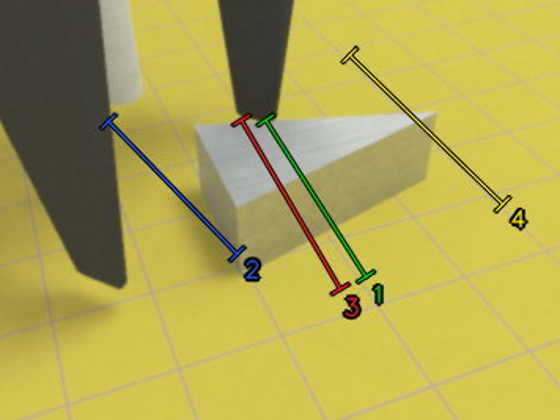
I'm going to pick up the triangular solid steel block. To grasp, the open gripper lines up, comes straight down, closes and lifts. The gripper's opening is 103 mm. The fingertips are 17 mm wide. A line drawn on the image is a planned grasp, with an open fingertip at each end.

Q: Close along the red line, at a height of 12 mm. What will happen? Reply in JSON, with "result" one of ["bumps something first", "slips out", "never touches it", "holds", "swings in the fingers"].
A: {"result": "holds"}
